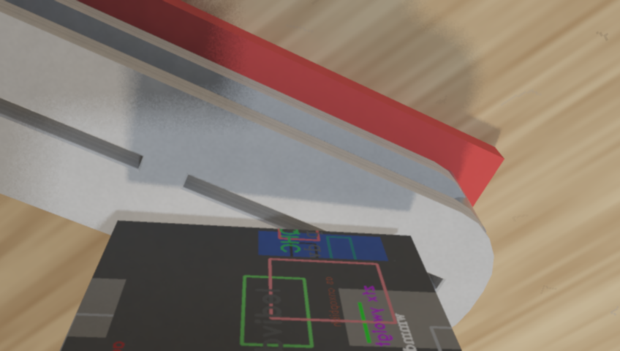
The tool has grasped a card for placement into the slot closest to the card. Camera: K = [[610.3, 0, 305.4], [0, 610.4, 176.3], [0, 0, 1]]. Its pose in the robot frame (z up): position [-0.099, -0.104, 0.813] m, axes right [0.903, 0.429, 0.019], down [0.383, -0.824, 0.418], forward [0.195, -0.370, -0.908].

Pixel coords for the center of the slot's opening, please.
(318,235)
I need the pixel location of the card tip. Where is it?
(267,229)
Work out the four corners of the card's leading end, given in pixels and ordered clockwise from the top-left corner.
(125,220), (403,234), (402,238), (125,224)
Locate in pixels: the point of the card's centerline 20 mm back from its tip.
(268,293)
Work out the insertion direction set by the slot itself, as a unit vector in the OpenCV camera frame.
[-0.02, -0.42, 0.91]
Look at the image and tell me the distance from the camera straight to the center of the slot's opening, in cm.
12.1 cm
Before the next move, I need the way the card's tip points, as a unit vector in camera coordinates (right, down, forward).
[-0.07, -0.41, 0.91]
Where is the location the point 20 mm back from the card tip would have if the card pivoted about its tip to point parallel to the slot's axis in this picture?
(262,293)
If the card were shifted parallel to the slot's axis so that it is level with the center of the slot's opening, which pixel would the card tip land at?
(268,213)
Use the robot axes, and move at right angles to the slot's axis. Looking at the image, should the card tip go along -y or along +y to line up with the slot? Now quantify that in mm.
0.3 mm -y
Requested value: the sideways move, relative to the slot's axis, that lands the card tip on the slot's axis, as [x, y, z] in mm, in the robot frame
[10.9, -0.3, 0.0]
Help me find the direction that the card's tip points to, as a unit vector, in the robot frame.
[-0.04, -0.02, -1.00]
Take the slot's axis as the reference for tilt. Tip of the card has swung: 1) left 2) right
1
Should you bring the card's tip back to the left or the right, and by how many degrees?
The right, 3°
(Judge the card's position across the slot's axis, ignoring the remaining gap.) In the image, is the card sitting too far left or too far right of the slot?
Left
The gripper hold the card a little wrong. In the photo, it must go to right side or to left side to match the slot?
Right side
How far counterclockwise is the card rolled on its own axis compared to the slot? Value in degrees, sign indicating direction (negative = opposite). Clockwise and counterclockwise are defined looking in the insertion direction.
20
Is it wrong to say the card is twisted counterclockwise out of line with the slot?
No
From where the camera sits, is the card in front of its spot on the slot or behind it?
in front
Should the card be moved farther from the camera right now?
Yes
